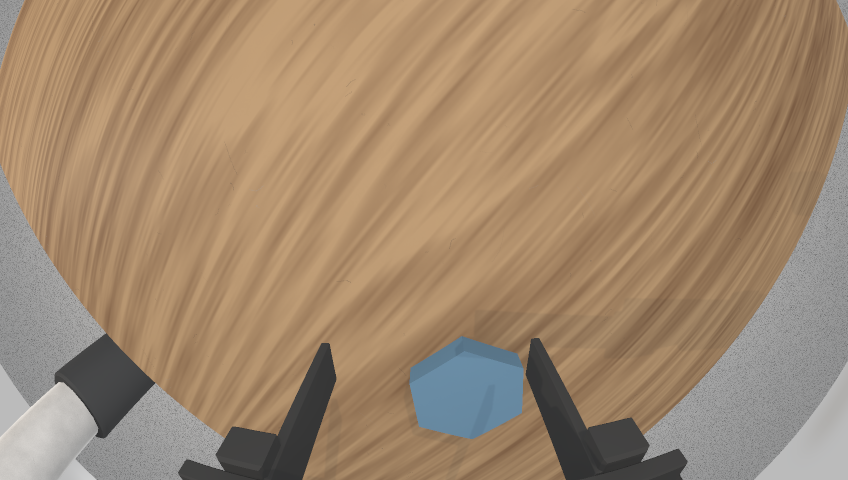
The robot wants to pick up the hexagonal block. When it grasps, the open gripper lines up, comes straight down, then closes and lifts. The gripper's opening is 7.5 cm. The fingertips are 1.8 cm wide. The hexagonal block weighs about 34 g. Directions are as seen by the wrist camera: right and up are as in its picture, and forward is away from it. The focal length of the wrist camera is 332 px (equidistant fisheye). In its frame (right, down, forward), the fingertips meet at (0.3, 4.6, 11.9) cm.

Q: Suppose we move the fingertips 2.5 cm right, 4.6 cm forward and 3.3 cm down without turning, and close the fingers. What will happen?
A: It's held firmly, and lifts cleanly.

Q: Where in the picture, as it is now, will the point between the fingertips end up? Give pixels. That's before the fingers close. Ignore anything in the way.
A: (476, 388)
